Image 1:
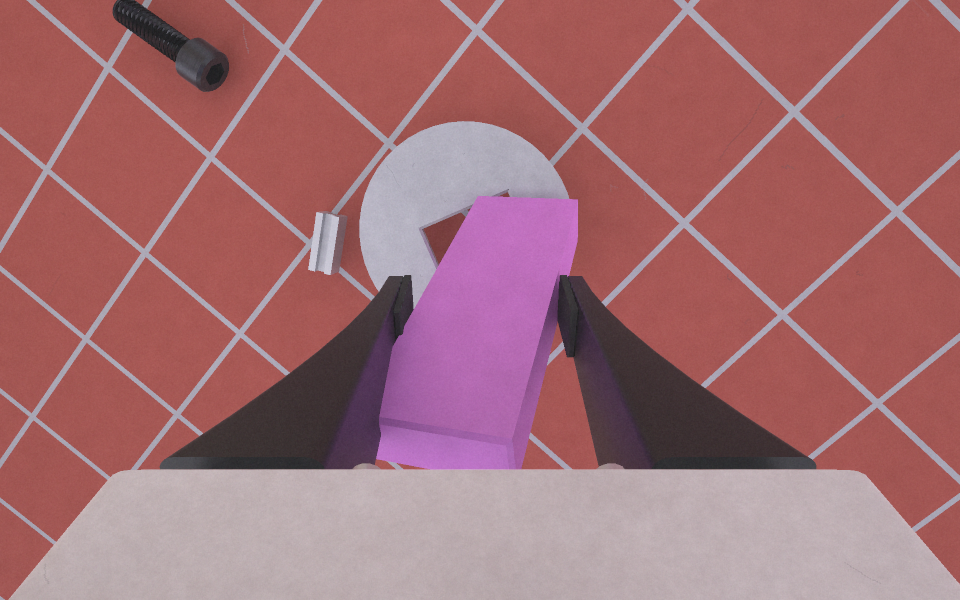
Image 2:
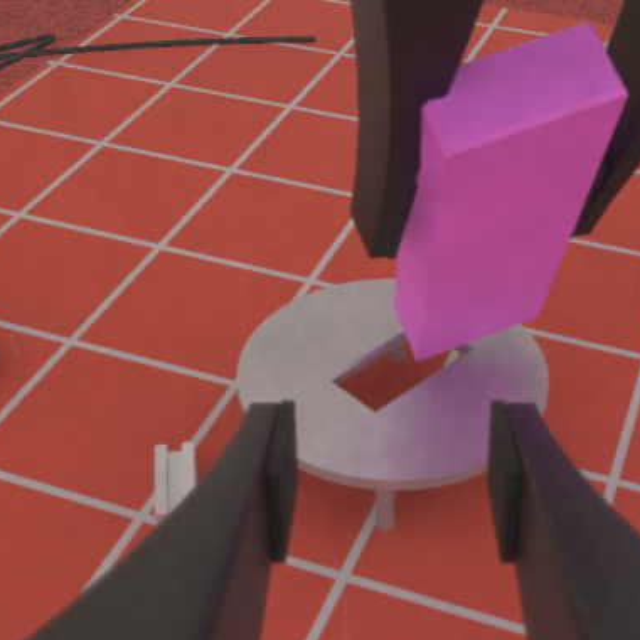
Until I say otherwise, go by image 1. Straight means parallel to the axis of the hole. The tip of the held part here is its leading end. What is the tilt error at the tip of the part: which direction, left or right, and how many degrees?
Right, 10°
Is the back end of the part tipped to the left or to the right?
left
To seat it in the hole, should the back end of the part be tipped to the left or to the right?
right
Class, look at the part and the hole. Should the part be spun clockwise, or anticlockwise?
anticlockwise
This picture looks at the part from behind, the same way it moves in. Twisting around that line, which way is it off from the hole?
Clockwise.
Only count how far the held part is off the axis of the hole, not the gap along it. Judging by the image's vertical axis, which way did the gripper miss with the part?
Up
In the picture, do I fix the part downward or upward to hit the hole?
Fix it downward in the picture.
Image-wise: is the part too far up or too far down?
Too far up
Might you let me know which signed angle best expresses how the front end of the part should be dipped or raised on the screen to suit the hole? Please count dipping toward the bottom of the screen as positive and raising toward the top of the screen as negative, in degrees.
+28°
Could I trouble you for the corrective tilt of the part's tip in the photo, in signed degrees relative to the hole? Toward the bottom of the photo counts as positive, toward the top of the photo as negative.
+28°
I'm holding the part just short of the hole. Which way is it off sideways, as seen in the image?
Right.
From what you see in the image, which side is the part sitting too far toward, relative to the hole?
The right
